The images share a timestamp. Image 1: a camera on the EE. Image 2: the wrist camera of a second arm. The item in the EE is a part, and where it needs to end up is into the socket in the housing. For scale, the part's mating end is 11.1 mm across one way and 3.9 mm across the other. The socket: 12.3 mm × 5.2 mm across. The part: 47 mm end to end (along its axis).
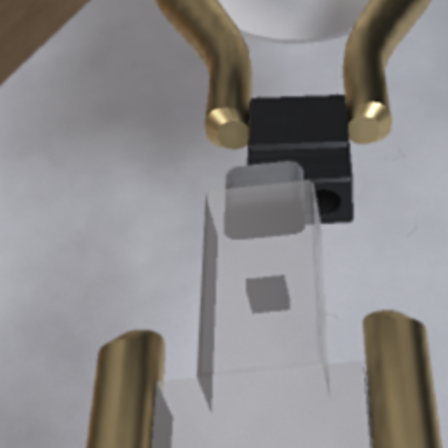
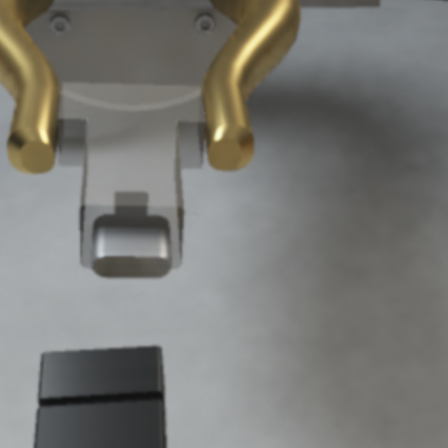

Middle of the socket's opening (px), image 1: [300, 204]
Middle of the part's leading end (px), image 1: [264, 172]
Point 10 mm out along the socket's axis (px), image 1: [301, 249]
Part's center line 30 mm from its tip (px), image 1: [265, 361]
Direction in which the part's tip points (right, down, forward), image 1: [-0.06, -0.72, 0.69]
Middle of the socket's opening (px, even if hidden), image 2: [104, 367]
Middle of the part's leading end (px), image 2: [131, 267]
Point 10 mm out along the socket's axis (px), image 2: [105, 313]
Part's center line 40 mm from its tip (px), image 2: [131, 126]
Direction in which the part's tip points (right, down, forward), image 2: [0.05, 0.58, -0.81]
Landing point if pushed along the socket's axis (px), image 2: [131, 306]
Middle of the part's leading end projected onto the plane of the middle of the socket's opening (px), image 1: [265, 141]
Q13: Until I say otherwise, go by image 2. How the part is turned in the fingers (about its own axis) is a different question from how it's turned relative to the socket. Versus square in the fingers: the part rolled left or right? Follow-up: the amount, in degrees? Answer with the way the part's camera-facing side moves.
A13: Right, 2.3°
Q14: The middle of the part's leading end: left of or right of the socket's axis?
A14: Right
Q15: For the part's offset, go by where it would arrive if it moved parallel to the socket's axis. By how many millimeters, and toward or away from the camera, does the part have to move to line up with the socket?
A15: 12.9 mm away from the camera.
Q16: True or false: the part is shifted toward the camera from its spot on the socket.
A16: True
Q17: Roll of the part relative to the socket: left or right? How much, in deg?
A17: Right, 5.3°
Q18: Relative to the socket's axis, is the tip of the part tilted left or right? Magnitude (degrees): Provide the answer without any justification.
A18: Left, 0.4°
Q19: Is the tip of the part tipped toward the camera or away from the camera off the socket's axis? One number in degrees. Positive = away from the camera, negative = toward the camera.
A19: -9.4
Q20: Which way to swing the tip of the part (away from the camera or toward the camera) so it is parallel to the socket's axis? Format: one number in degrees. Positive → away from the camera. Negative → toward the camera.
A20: 9.4
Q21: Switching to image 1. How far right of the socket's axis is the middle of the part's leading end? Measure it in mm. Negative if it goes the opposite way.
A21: -5.3
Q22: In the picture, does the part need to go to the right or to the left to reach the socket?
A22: It needs to go to the right.
